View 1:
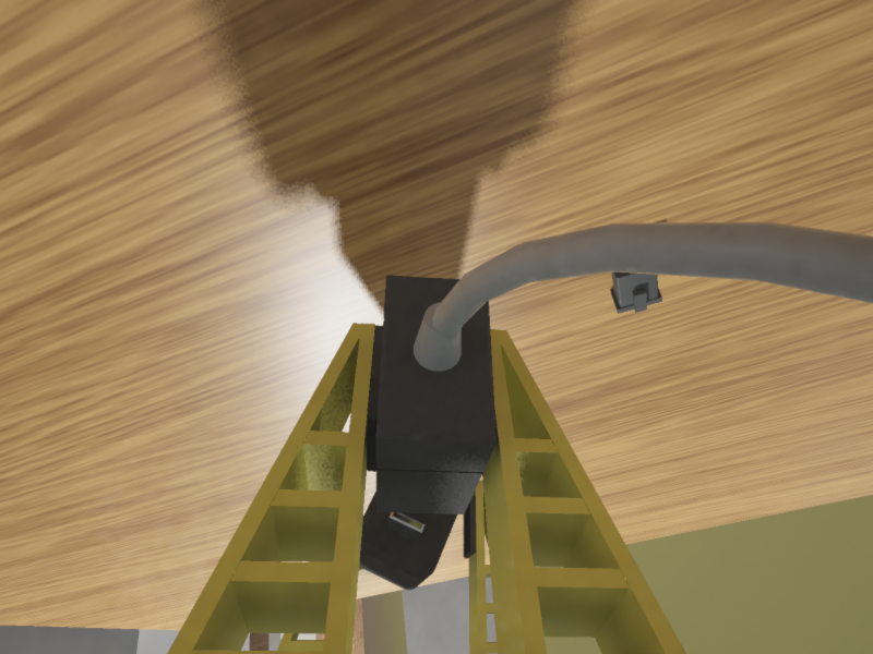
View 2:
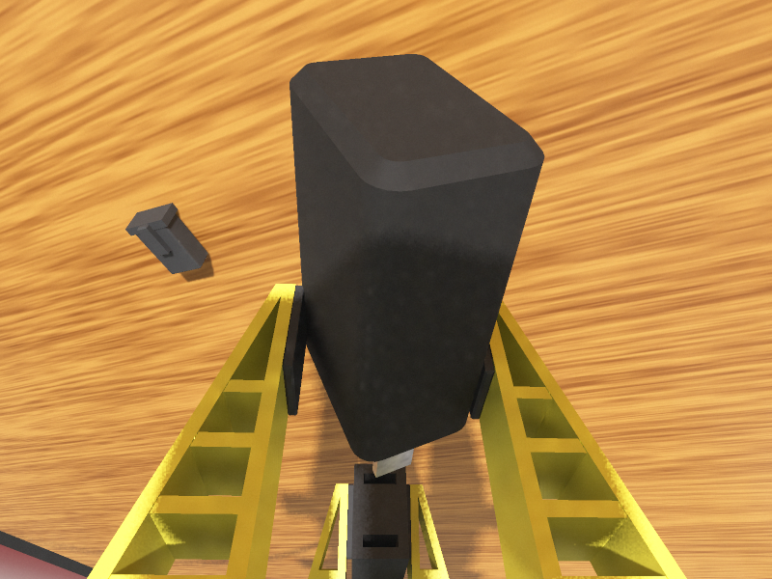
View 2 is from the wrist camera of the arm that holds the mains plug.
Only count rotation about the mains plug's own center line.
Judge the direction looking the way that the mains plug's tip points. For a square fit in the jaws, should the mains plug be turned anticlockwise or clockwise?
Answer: clockwise
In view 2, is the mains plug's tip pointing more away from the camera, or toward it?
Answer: away
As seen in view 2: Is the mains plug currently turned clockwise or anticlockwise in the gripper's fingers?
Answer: anticlockwise
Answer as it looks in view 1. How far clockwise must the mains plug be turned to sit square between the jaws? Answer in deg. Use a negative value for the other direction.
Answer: -23.0
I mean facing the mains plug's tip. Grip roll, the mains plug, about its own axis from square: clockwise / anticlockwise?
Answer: clockwise
